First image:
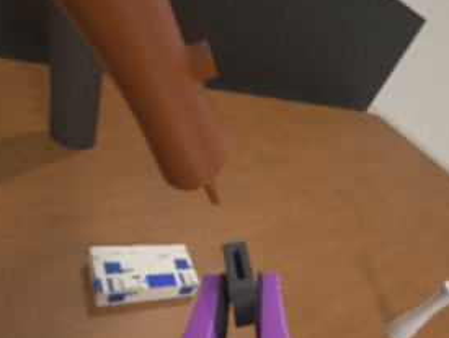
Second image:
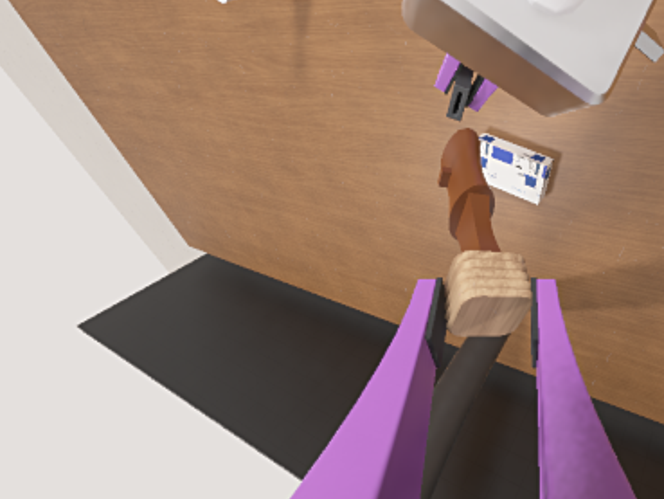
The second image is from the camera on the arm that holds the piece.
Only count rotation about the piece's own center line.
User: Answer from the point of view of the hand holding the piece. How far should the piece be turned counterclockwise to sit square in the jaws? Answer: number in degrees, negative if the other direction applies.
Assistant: 22
